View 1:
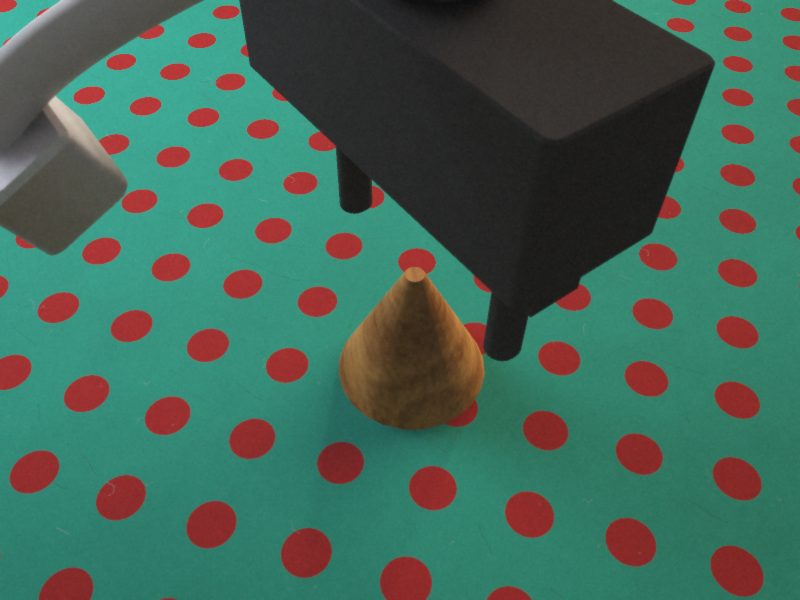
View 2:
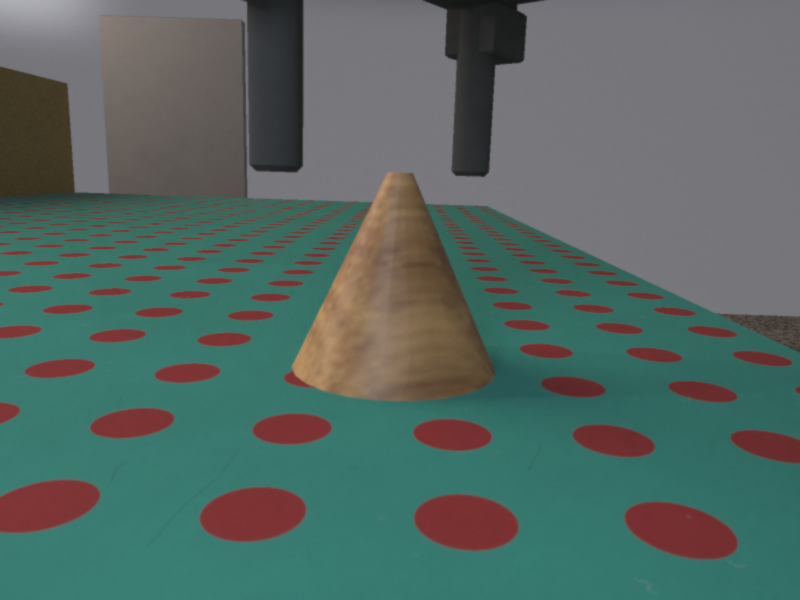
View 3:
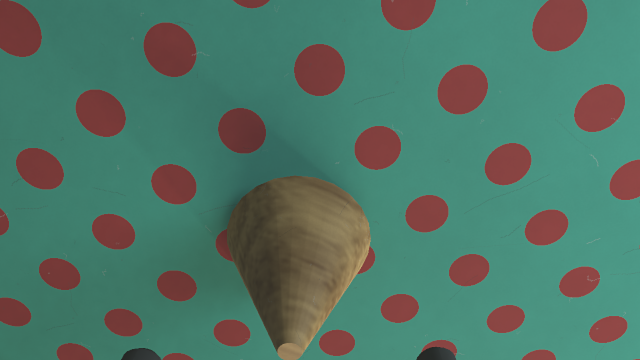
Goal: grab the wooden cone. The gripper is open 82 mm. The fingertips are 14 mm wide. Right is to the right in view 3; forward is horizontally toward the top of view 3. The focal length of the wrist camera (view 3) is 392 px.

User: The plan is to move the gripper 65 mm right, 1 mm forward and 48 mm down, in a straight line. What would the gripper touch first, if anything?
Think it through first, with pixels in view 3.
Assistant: Path of the gripper's tip: (289, 359) to (444, 265)
Height above the table: 63 mm to 15 mm
After 36 mm, a finger hits the wooden cone at (258, 309).
Answer: The wooden cone

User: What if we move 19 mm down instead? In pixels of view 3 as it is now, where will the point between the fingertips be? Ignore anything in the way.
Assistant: (293, 315)

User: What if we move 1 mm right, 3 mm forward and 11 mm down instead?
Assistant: (292, 328)
